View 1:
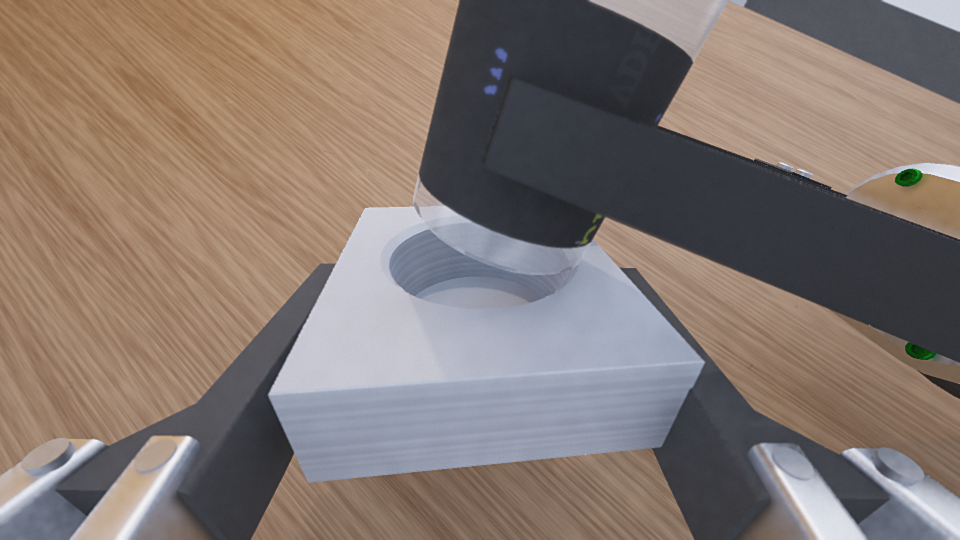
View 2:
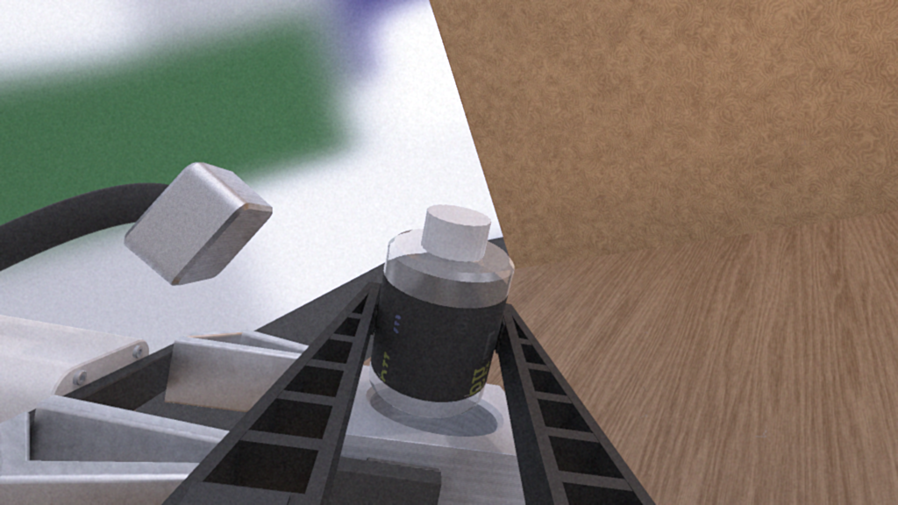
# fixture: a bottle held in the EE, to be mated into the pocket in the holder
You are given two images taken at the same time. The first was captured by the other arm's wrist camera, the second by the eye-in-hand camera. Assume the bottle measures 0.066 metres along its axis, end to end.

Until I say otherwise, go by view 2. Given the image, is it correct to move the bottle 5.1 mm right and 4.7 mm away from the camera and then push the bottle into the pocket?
No. Tilt the bottle's rear end 18° away from the camera, pivoting on its leading end. Then make that move, and slide it straight in.
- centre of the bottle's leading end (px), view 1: x=497, y=227
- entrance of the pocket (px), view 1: x=479, y=250
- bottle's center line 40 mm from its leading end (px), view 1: x=569, y=44
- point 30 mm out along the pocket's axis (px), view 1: x=481, y=134
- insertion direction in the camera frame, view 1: [-0.01, 0.86, 0.51]
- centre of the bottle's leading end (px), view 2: x=426, y=382
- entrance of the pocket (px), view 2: x=435, y=405
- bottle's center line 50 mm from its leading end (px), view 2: x=450, y=259
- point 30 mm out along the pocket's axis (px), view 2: x=450, y=328
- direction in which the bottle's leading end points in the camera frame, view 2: [-0.18, 0.92, 0.35]
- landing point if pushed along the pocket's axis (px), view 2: x=421, y=406
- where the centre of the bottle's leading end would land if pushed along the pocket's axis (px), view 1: x=495, y=259
